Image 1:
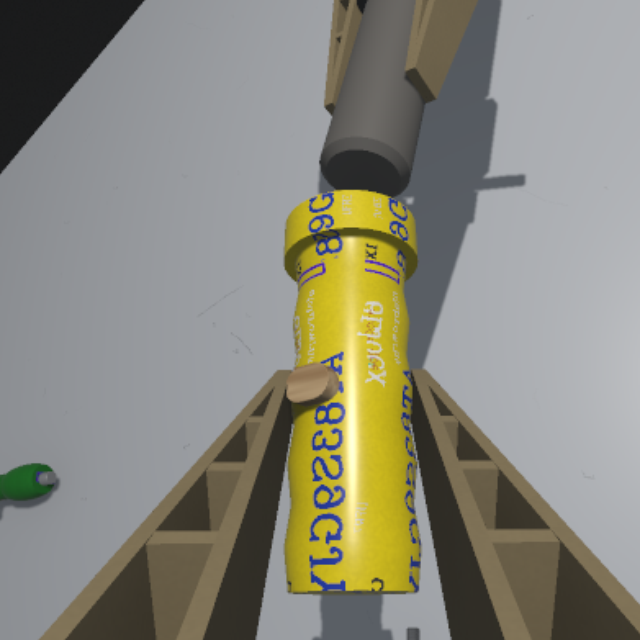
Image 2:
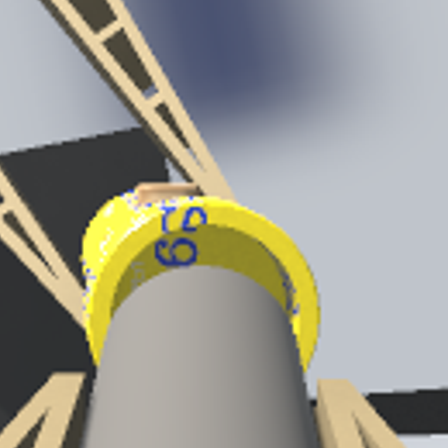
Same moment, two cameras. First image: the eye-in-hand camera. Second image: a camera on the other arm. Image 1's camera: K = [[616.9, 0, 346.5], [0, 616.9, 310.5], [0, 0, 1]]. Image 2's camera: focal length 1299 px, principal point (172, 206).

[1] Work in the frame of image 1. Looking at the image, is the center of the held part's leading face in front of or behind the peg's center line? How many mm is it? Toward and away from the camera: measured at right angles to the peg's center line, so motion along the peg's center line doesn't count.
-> Behind, 1 mm
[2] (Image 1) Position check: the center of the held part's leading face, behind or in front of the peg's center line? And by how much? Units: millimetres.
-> Behind, 1 mm
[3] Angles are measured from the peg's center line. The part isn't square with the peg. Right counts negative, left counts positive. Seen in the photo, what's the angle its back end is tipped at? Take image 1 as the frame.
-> -12°
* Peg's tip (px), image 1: (362, 177)
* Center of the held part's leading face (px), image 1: (350, 229)
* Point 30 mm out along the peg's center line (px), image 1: (337, 281)
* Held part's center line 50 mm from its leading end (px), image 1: (352, 443)
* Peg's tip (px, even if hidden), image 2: (200, 354)
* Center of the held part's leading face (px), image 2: (205, 319)
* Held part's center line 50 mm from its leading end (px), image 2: (162, 270)
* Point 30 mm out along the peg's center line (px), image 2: (201, 280)
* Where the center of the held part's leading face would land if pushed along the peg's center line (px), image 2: (205, 359)
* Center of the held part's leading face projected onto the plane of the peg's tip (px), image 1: (362, 179)
